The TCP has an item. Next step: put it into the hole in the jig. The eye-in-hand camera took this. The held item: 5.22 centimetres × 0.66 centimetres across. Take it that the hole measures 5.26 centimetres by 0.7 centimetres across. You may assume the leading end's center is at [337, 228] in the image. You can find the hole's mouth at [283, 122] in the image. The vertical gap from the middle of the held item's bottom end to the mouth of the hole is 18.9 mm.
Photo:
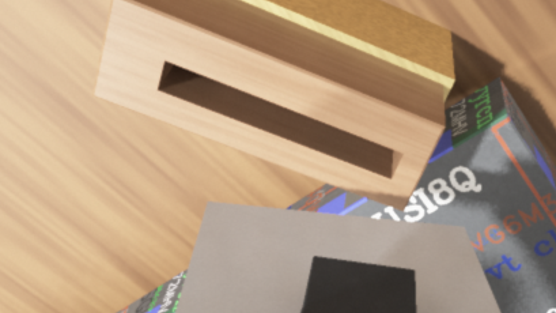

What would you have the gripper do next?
Tilt the item's rear end 4 deg to the left and 10 deg further from the camera, pivoting on its leading end. Turn it 14 deg clockwise, as seen from its rear end. Move the item 15.8 mm to the left and 10.8 mm nearer to the camera. Then push it straight in.
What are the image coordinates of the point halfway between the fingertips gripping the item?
[358, 305]
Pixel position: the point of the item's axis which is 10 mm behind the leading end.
[339, 249]
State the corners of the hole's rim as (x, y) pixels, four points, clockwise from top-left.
[164, 60], [403, 153], [391, 179], [157, 90]
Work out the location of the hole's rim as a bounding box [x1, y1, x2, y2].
[157, 60, 403, 179]
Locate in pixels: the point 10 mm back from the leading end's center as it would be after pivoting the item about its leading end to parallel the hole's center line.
[333, 256]
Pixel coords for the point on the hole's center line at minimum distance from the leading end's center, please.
[270, 164]
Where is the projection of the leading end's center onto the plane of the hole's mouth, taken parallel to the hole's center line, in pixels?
[344, 183]
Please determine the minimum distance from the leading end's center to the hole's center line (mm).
19.1 mm
